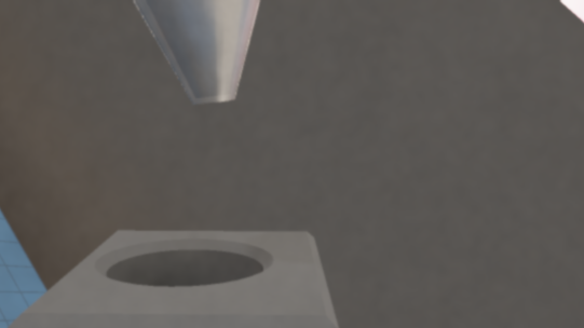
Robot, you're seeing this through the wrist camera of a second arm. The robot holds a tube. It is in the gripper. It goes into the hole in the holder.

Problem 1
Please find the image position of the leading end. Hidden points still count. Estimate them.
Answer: (213, 101)
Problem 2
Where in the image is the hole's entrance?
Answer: (185, 259)
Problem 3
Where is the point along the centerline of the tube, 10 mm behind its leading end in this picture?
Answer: (203, 24)
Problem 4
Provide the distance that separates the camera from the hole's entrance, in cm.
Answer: 9.6 cm
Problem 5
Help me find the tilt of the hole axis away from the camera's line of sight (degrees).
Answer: 74.7
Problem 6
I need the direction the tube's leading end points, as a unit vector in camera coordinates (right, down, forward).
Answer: [0.12, 0.93, 0.34]
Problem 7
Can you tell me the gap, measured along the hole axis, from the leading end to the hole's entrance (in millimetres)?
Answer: 25
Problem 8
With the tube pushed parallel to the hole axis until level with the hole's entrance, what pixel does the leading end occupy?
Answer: (217, 268)
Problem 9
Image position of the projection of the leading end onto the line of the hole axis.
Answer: (179, 101)
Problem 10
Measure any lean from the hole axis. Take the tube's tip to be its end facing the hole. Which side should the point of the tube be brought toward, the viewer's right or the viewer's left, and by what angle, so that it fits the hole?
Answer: The viewer's left, 6.9°
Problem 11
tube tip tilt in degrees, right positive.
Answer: 6.9
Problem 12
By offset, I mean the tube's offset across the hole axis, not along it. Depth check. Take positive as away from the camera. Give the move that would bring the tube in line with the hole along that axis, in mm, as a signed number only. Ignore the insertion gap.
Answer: +6
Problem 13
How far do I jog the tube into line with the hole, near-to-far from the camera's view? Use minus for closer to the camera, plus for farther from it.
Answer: +6 mm
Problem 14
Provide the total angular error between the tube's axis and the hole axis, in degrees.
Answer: 7.0
